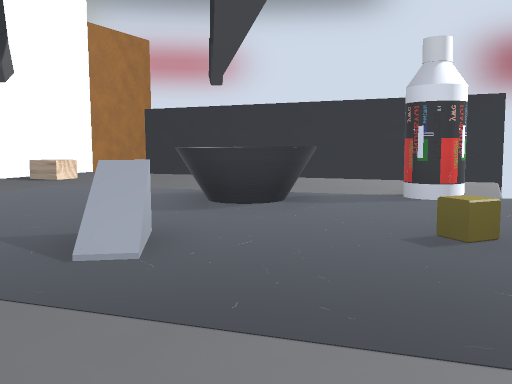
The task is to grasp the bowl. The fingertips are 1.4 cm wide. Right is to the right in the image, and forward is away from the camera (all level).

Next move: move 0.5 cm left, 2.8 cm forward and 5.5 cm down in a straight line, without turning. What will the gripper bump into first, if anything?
Nothing
